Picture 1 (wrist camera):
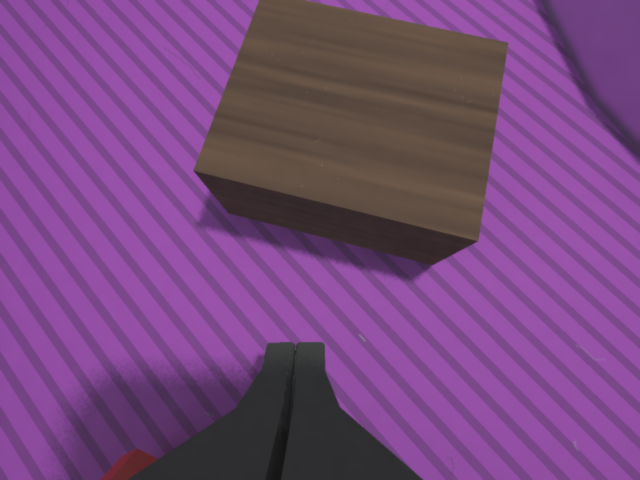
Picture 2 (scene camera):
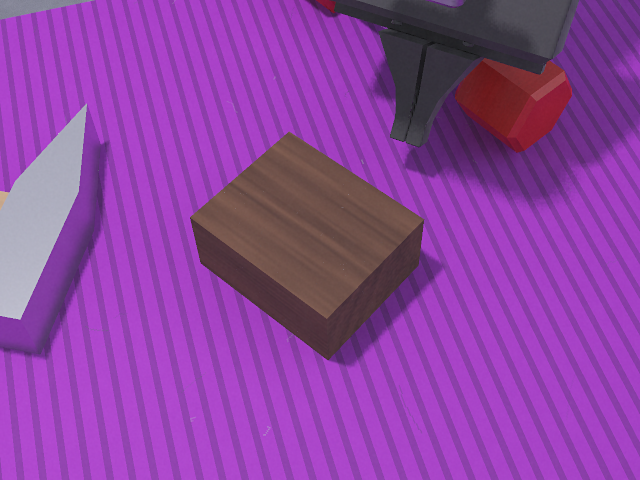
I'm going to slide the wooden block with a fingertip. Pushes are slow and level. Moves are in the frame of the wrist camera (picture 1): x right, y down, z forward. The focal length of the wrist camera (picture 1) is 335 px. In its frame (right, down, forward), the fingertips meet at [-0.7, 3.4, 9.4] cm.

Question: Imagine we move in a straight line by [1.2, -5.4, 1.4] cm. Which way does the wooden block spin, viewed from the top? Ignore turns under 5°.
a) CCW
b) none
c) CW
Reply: b

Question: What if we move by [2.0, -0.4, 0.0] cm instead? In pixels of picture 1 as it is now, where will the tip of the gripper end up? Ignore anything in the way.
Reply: [368, 348]
